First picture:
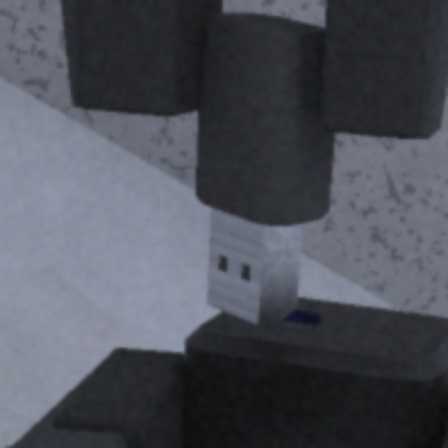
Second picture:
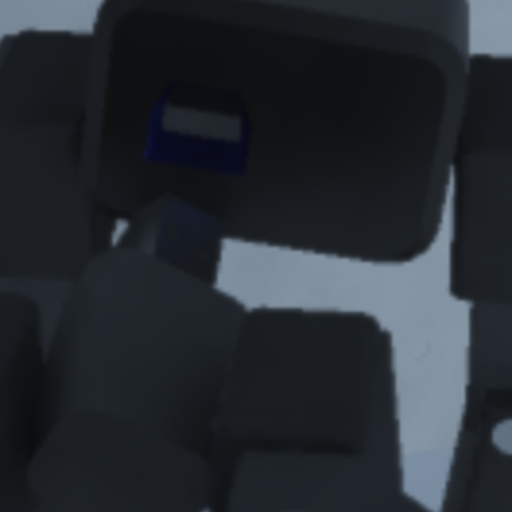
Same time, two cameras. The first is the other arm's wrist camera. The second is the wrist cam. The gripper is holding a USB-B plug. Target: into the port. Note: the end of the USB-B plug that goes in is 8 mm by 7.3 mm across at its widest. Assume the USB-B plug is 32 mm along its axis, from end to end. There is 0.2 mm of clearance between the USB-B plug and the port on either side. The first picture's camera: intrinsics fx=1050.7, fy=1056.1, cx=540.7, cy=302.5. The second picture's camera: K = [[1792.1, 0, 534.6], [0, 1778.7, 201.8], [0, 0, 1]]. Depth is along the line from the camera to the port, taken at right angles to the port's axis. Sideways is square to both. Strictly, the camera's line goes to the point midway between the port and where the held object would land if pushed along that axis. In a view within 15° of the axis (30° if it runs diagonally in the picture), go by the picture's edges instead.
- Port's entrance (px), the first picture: (287, 318)
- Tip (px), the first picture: (256, 309)
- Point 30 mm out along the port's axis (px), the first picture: (298, 69)
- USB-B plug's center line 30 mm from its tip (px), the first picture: (272, 42)
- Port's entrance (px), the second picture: (200, 127)
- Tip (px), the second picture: (175, 238)
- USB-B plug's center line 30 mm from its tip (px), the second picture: (127, 460)
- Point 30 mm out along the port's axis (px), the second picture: (137, 299)
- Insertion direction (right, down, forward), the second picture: [-0.02, -0.43, 0.90]
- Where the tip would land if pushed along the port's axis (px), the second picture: (181, 219)
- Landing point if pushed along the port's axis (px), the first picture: (255, 338)

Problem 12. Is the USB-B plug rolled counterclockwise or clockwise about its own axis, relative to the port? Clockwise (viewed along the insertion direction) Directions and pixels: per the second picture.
Clockwise

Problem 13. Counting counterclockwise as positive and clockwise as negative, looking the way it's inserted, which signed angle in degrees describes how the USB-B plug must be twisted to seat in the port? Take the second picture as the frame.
23°

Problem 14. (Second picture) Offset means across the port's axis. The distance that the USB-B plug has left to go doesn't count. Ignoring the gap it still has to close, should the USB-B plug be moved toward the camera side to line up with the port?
Yes

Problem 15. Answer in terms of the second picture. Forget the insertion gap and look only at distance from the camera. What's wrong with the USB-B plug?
Too far from the camera.

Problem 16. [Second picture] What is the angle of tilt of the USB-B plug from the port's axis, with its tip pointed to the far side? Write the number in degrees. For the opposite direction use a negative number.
-3

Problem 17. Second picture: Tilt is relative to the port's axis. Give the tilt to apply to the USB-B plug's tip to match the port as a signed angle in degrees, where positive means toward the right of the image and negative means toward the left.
+4°

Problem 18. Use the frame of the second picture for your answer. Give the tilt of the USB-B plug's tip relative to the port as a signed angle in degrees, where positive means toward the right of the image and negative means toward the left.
-4°

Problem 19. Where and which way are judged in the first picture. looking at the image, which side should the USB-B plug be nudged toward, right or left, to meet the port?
right

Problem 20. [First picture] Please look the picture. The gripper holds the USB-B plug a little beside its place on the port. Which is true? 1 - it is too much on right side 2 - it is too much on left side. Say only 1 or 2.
2
